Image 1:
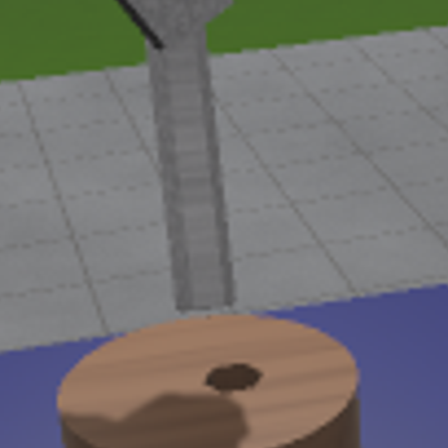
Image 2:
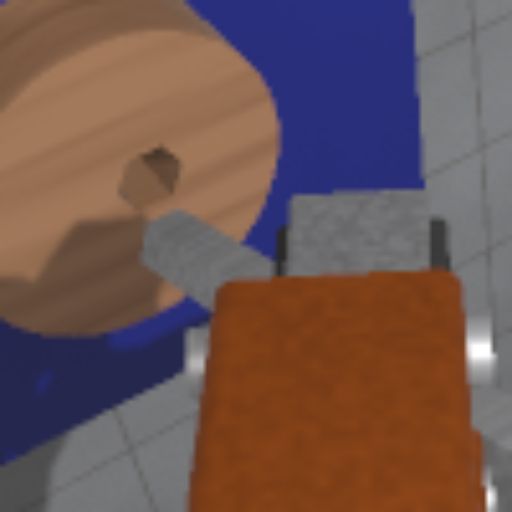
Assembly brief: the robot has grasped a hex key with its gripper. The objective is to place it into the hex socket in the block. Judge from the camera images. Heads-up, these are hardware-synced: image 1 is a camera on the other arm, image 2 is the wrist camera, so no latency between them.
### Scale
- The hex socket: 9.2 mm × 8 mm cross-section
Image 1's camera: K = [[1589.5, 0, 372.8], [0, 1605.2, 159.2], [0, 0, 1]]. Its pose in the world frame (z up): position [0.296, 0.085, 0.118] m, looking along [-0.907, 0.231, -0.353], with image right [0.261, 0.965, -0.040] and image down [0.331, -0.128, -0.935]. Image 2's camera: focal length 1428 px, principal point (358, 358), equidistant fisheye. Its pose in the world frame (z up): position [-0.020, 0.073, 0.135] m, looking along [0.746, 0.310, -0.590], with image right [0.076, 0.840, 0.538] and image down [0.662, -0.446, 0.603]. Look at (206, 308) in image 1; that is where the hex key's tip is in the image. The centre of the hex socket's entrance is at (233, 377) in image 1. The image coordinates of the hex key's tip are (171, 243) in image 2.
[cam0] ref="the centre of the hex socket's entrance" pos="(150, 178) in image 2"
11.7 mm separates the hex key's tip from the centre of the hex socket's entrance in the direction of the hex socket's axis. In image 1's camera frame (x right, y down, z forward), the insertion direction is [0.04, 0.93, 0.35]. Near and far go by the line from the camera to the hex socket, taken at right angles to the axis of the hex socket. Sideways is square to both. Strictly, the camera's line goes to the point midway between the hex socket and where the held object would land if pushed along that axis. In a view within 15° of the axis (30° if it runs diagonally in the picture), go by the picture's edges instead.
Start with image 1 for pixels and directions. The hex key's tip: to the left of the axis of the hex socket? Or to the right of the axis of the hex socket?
Left
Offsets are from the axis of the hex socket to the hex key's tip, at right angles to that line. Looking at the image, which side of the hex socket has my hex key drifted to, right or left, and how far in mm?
Left, 3.0 mm
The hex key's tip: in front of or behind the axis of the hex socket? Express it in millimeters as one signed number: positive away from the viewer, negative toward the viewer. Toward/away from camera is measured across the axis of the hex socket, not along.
-0.6
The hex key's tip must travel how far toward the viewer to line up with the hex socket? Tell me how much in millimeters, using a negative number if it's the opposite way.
-0.6
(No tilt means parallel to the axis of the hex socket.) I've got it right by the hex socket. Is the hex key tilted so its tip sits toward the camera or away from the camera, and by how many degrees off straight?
Tip toward the camera, 22°
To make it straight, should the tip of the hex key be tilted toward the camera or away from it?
The tip should be tilted 22° away from the camera.
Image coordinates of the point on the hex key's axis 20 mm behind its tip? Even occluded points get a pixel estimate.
(190, 167)
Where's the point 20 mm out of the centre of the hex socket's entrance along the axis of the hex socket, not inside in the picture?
(223, 250)
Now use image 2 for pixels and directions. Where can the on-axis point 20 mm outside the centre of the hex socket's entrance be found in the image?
(229, 271)
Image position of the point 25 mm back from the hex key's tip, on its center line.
(265, 303)
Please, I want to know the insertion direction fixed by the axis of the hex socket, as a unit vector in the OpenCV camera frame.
[-0.54, -0.60, 0.59]
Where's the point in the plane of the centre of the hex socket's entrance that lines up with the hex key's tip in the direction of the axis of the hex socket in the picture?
(128, 190)
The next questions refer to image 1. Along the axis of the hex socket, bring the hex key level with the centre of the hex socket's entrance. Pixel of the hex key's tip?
(212, 381)
